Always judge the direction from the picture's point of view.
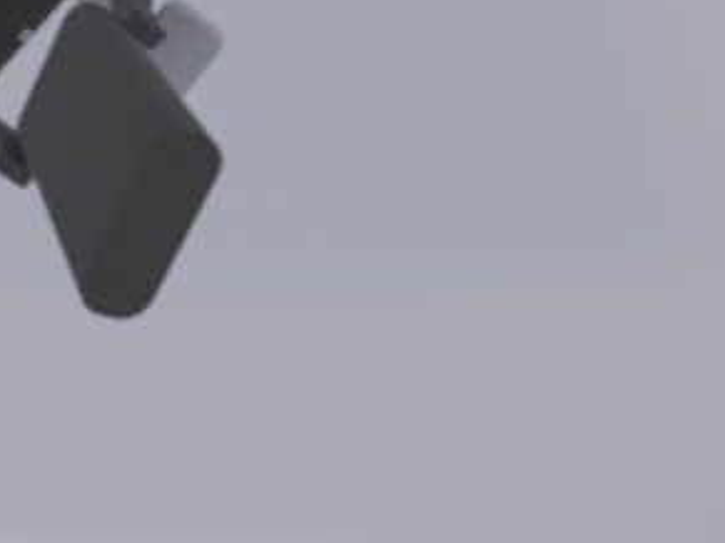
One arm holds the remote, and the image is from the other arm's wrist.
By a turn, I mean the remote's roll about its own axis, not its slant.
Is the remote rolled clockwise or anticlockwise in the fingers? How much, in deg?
17.0 deg anticlockwise
